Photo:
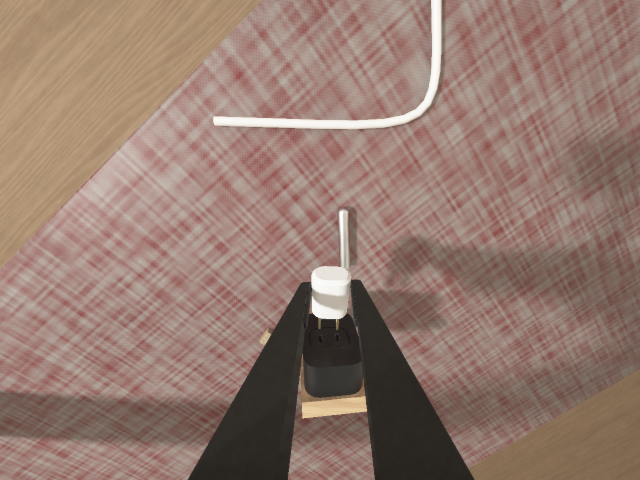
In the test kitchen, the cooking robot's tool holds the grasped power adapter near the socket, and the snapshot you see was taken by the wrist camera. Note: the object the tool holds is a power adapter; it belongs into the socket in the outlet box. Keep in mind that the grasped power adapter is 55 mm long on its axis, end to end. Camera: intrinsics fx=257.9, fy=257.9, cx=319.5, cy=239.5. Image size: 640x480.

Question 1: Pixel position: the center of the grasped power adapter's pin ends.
(328, 326)

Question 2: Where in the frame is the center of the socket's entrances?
(329, 337)

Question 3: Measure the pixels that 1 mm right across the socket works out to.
1.4

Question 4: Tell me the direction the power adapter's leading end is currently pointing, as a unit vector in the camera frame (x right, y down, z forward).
[-0.02, 0.78, 0.62]

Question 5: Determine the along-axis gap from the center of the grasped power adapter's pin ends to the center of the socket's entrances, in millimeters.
7.2

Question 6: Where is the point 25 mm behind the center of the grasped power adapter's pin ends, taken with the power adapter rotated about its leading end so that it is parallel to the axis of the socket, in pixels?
(328, 296)

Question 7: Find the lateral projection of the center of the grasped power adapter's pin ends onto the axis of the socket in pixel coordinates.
(329, 329)

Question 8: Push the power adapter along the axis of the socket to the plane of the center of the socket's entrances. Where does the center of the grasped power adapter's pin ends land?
(328, 334)

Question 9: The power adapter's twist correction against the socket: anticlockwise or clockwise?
The twist correction is anticlockwise.

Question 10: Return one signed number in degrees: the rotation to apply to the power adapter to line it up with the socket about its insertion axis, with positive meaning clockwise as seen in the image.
-9

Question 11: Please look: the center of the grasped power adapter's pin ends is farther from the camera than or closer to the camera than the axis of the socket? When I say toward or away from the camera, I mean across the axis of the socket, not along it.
farther

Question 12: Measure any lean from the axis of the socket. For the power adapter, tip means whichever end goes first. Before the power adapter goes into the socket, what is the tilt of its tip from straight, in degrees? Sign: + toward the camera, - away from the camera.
-18°

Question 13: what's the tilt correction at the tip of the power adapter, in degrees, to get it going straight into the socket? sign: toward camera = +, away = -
+18°

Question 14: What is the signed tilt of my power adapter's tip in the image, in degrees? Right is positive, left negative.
-2°

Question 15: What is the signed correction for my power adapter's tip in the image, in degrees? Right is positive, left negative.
2°

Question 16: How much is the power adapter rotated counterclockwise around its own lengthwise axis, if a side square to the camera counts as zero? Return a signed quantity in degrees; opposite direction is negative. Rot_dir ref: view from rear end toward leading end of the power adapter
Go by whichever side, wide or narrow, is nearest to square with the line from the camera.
2

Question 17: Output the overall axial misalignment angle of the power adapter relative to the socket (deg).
18
